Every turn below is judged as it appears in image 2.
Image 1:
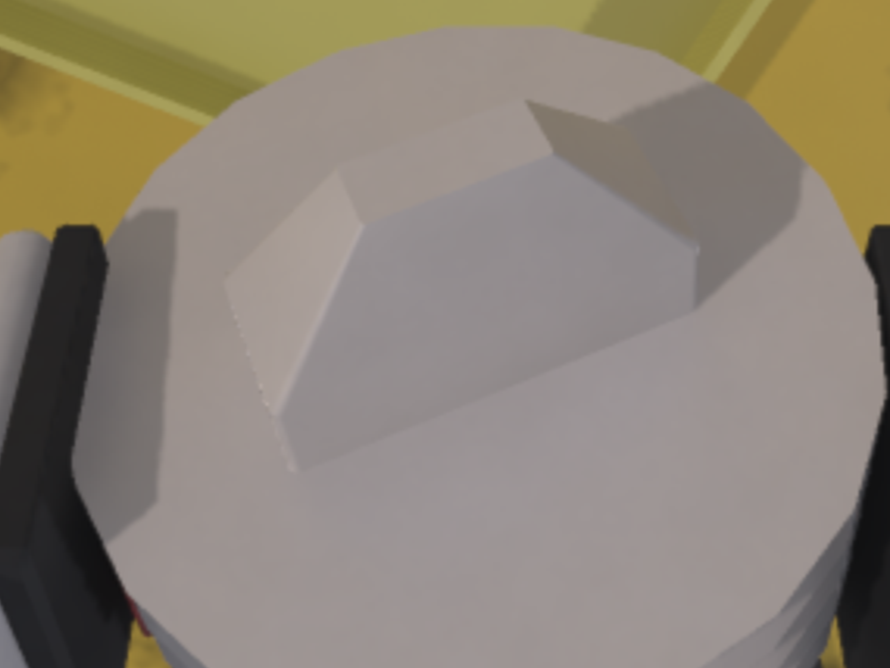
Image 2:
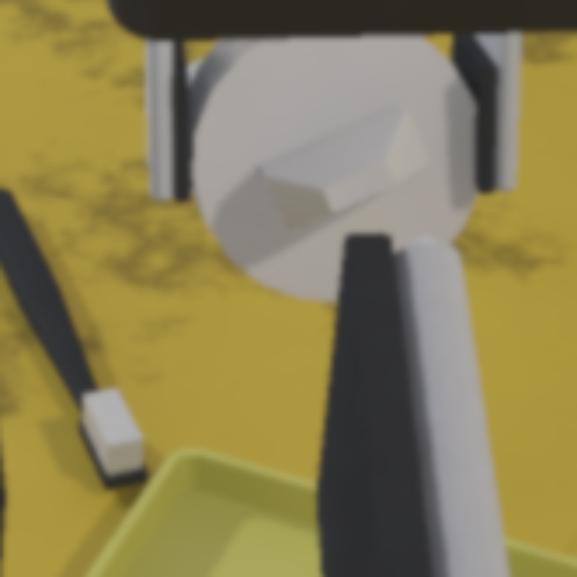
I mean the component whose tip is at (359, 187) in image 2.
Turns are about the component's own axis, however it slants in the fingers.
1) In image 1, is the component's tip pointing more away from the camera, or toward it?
toward
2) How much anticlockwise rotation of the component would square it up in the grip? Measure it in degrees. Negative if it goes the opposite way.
-22
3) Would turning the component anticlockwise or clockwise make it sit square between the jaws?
clockwise
